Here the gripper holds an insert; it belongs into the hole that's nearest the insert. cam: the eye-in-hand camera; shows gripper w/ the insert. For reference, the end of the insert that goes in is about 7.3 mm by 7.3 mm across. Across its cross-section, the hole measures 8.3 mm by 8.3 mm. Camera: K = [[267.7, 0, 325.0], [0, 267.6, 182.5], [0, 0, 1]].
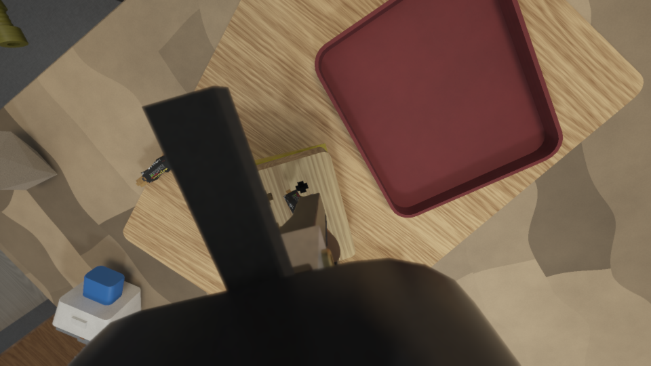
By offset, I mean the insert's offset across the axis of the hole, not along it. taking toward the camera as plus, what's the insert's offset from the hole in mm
-1.3 mm

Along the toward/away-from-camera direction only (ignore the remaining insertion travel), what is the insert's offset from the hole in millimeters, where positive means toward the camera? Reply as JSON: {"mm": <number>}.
{"mm": -1.3}

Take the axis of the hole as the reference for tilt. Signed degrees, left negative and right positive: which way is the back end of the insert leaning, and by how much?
+10°

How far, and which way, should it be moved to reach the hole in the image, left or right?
9.3 mm right

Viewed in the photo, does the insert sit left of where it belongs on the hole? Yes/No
Yes

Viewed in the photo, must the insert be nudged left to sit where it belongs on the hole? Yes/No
No

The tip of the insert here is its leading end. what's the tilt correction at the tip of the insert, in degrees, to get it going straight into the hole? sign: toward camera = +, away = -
+2°
